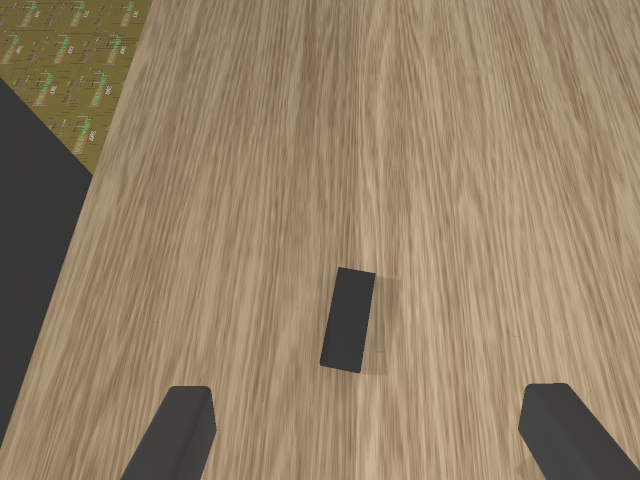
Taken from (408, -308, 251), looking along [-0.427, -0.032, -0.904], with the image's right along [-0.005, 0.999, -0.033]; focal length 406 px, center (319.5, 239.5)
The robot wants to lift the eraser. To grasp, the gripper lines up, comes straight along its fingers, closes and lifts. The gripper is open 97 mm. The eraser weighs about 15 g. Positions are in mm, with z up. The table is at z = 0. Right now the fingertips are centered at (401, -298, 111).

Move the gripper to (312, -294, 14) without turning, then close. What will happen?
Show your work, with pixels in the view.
Open fingertips: (279, 264) and (434, 261)
Their height above the table: 14 mm
Way in: clear.
The fingers overlap it by 8 mm from their tips.
Width at the pads: 24 mm
Once gripped, the pads press on it about 10° from head-on.
Weight: about 15 g
Center of mass: (348, 318)
The pads can hold that.
Answer: It's held firmly, and lifts cleanly.
